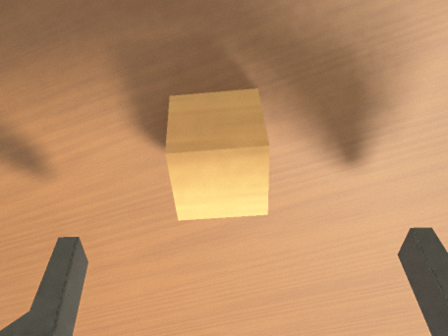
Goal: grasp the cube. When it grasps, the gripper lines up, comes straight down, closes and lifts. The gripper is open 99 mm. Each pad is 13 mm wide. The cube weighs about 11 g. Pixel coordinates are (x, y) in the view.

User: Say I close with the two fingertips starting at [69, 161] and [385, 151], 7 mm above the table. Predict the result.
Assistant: It's held firmly, and lifts cleanly.
